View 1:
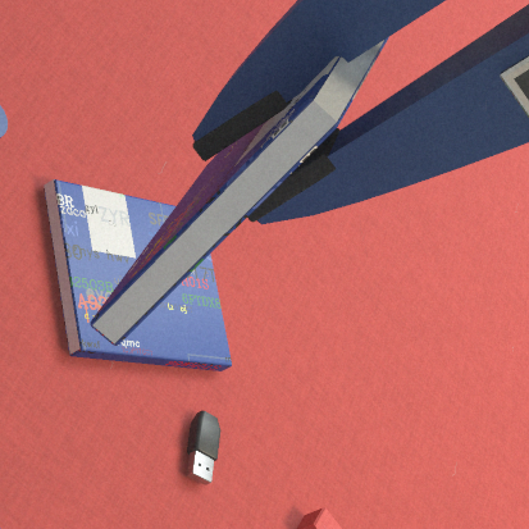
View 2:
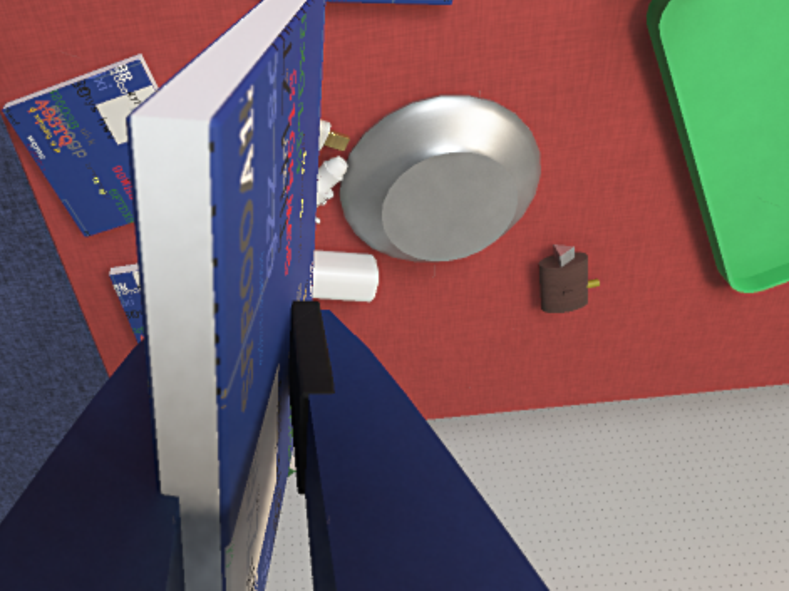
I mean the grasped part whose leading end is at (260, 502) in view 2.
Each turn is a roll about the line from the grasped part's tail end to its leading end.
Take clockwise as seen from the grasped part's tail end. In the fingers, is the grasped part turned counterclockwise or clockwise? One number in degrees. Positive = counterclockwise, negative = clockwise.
-12.0

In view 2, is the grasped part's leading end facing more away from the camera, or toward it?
away
